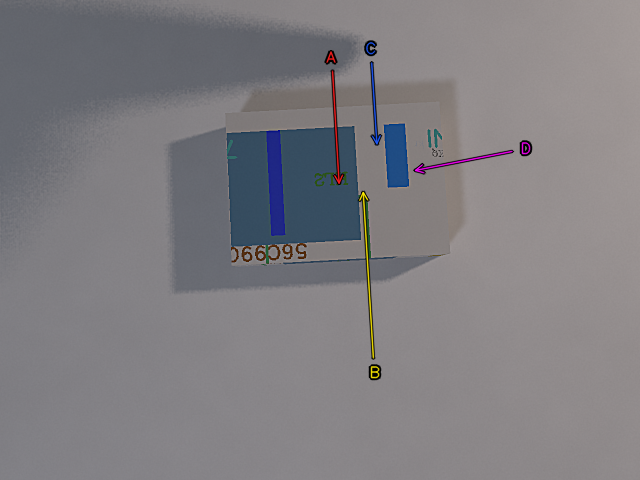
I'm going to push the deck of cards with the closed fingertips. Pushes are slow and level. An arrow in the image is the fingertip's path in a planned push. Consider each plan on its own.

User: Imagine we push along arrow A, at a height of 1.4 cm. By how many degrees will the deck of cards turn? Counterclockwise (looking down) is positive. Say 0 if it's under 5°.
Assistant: 0

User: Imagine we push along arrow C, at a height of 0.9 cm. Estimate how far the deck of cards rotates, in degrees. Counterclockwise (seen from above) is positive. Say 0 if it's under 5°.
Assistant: -14
